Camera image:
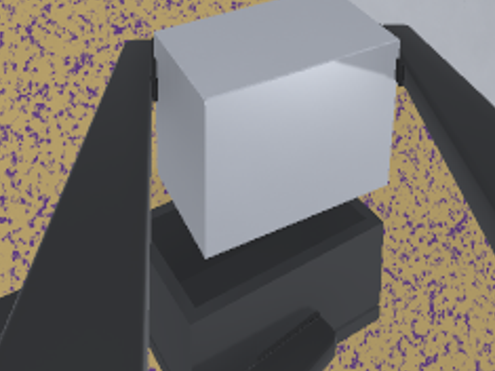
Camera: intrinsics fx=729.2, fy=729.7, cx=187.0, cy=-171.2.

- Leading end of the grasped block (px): (271, 180)
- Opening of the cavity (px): (253, 221)
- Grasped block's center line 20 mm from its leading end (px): (273, 98)
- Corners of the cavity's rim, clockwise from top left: (141, 223), (298, 153), (366, 218), (195, 307)
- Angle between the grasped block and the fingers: 86°
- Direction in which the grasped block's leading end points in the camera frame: [0.01, 0.95, 0.30]
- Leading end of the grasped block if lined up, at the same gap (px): (252, 171)
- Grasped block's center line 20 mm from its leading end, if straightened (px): (270, 96)
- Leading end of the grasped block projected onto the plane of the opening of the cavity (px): (271, 230)
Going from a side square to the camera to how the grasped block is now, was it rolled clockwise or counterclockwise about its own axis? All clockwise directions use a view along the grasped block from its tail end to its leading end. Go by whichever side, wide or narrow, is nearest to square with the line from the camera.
Counterclockwise
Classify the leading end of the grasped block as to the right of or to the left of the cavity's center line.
Right
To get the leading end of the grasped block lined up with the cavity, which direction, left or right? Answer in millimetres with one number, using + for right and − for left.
-4
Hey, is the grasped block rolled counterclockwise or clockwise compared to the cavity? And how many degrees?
4° clockwise
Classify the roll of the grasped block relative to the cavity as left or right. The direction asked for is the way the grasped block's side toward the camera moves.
Left
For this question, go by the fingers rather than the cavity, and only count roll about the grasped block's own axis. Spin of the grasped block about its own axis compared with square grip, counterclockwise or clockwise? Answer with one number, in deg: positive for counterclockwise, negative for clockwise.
22
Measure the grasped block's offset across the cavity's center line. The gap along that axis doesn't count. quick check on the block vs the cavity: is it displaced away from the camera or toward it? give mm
toward the camera, 2 mm
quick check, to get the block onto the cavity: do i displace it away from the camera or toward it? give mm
away from the camera, 2 mm
